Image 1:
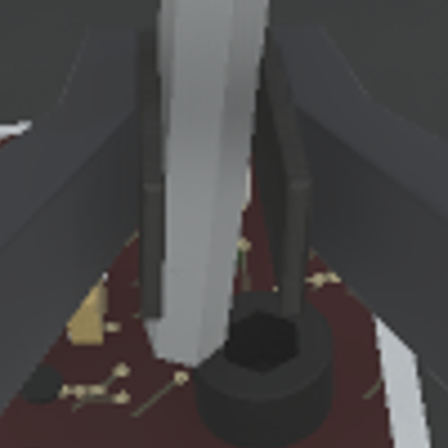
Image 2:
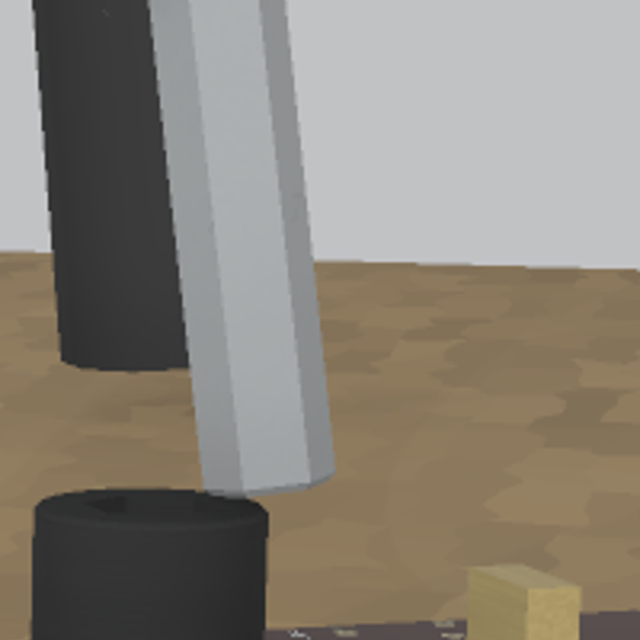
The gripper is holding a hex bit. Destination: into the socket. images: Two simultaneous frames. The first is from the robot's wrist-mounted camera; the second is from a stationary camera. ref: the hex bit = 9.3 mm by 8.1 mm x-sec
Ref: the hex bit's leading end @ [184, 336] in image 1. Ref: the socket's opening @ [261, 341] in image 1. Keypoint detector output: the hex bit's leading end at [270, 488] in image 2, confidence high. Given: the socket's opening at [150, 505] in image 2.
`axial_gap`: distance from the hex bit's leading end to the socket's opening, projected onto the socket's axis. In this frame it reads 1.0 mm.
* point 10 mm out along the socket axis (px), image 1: [258, 291]
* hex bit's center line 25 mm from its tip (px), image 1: [195, 216]
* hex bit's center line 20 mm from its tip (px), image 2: [239, 204]
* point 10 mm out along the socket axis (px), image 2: [154, 363]
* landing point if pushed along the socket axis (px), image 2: [270, 502]
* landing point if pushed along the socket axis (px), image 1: [185, 341]

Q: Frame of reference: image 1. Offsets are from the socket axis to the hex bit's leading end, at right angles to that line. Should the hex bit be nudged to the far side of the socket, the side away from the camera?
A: No

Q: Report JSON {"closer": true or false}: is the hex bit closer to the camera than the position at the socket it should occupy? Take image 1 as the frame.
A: {"closer": false}

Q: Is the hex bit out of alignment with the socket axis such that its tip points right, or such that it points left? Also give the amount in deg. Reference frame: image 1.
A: 6° left

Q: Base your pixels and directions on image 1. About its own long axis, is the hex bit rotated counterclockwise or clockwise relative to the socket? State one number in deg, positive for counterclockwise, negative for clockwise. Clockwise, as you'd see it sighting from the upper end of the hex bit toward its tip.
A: 14

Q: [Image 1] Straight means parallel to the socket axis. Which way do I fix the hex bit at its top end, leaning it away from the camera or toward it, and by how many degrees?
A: Away from the camera, 6°

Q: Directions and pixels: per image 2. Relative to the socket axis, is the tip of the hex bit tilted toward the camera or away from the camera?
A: toward

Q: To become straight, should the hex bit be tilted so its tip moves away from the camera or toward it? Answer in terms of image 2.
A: It should be tilted so its tip moves away from the camera.
